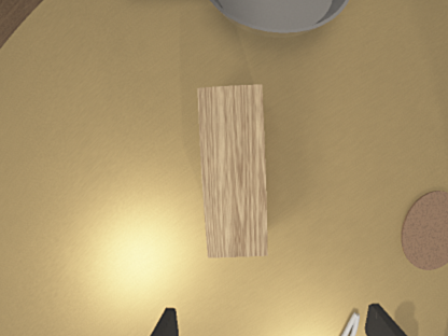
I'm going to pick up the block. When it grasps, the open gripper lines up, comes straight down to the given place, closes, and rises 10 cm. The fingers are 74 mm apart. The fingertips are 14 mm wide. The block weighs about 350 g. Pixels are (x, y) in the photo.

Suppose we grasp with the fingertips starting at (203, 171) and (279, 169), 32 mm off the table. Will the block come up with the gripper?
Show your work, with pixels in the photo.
Way in: clear.
The fingers overlap it by 45 mm from their tips.
Width at the pads: 52 mm
Once gripped, the pads press on it head-on.
Weight: about 350 g
Center of mass: (235, 170), 2 mm horizontally from the middle of where it's gripped
The pads can hold that.
Answer: Yes.
